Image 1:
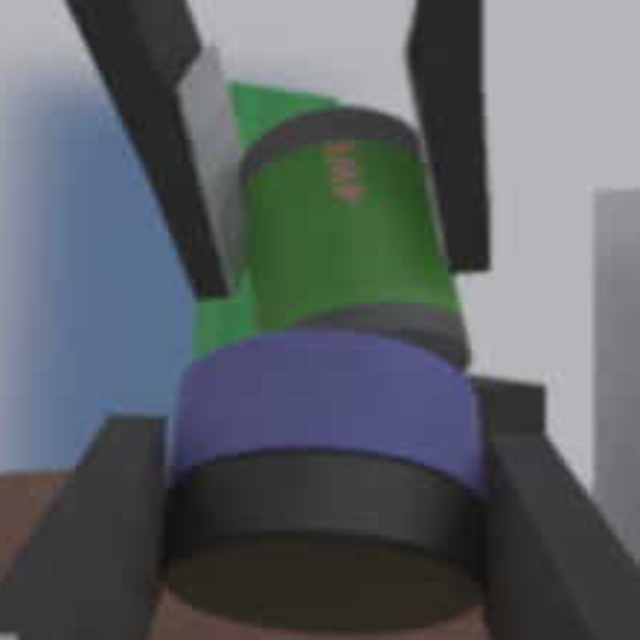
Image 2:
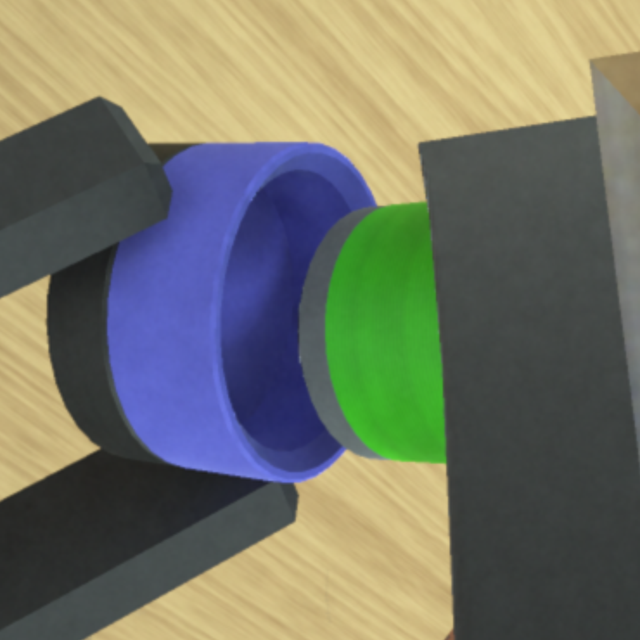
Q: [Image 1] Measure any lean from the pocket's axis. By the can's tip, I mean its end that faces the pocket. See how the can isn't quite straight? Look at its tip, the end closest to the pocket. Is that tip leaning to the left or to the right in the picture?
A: Right

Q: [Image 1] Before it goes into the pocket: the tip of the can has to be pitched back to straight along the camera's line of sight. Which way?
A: Toward the lens

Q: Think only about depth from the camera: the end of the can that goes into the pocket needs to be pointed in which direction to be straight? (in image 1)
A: Toward the camera

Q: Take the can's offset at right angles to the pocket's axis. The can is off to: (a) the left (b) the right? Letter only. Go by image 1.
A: b

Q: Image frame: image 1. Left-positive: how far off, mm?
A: -5.8 mm

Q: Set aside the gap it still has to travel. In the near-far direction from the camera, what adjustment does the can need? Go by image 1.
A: Move it nearer the camera.
